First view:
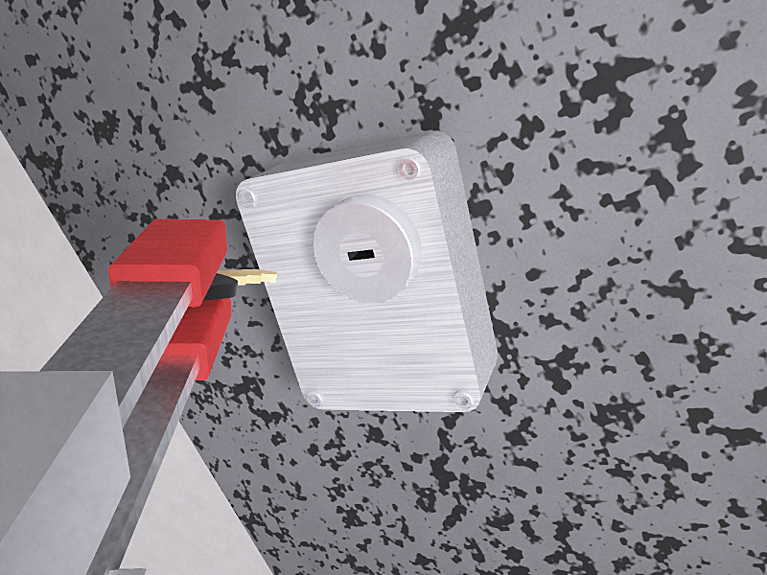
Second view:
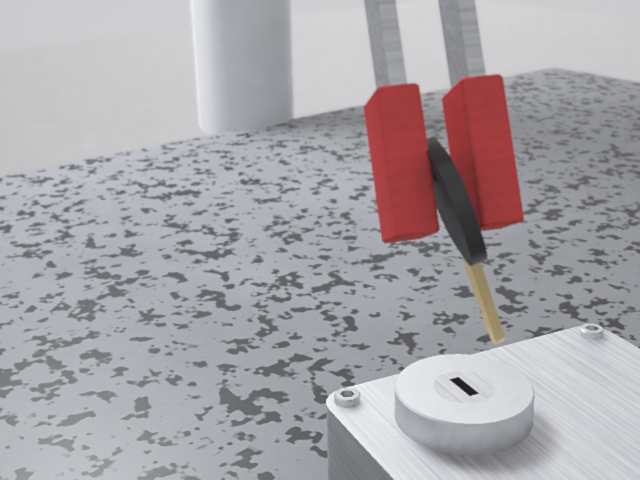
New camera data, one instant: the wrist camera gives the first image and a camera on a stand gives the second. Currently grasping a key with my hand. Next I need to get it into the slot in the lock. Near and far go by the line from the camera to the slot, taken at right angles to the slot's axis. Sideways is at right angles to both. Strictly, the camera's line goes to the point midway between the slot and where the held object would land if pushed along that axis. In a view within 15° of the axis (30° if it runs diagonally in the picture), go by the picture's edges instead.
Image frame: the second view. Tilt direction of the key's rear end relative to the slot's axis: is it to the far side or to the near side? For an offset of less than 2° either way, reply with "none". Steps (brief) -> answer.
If it were straight, the key would be seen about 63° from end-on
It's seen about 51° from end-on
Its rear end leans 63 - 51 = 12° to the near side, so its tip points to the far side
Answer: near side

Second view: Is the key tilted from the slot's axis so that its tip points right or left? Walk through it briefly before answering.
Tip at (497, 339)
30 mm back along its center line: (457, 219)
If it were straight, that would be at (505, 199)
The difference has a component of 47.0 px left
At about 5.37 px/mm, that's 47.0 / 5.37 = 8.8 mm
Its rear end leans asin(8.8 / 30) = 17° that way, so its tip points right
Answer: right

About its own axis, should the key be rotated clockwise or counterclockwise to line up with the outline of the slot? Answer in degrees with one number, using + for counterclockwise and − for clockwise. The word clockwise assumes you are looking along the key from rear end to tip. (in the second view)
17

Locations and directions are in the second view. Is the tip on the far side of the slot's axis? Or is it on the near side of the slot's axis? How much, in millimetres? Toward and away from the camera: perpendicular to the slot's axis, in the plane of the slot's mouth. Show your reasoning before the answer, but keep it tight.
The second view: tip at (497, 339), slot at (464, 386)
The first view: tip at (272, 275), slot at (360, 255)
Let g be the gap along the axis, d the offset away from the second view's camera, and s the offset to the right in the second view
s ≈ 6.5 mm
In the second view it looks 9.8 mm out along the axis: 0.86 g + 0.5 d - 0.01 s = 9.8
In the first view it looks -11.8 mm across the axis (down is positive): 0.92 d + 0.39 s = -11.8
Solving: g = 20.5 mm, d = -15.6 mm
Answer: near side, 15.6 mm

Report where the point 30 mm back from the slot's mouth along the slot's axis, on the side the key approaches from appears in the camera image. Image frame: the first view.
(311, 299)

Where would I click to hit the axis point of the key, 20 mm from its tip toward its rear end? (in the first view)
(222, 278)

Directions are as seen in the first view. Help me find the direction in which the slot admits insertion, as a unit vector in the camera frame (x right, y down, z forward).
[0.37, -0.41, 0.83]

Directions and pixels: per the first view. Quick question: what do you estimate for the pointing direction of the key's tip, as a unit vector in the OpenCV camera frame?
[0.44, -0.05, 0.90]

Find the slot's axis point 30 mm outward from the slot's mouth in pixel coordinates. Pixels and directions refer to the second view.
(469, 265)

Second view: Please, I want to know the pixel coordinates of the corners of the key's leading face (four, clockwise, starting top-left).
(490, 338), (500, 334), (504, 341), (494, 344)

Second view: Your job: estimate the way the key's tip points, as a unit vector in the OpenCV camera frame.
[0.35, 0.81, 0.48]

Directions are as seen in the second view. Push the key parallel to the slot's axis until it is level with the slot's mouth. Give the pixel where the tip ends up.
(492, 426)

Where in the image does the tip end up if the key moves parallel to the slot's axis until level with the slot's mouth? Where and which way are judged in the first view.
(309, 248)

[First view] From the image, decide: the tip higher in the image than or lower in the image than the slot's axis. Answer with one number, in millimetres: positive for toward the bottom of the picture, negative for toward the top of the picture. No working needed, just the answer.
-11.0

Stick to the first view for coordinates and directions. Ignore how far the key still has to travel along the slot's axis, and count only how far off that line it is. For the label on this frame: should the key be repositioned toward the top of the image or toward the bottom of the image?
Bottom
